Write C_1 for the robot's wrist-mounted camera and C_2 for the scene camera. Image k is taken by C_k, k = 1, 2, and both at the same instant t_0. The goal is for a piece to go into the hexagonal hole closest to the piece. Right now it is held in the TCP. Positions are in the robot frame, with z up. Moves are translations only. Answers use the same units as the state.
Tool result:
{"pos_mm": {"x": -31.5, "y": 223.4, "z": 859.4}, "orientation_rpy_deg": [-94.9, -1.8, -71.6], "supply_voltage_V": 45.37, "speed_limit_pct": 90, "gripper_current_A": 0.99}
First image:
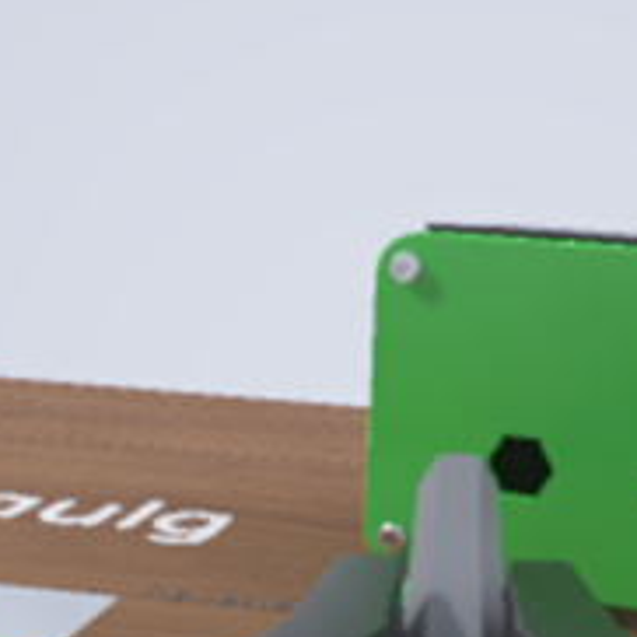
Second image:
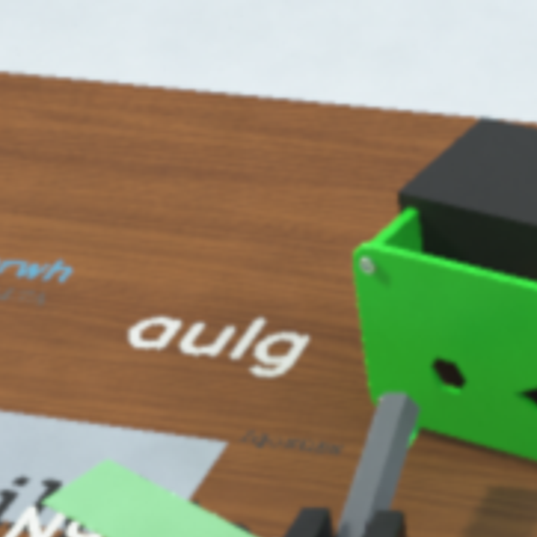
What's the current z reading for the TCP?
859.4
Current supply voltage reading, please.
45.37 V
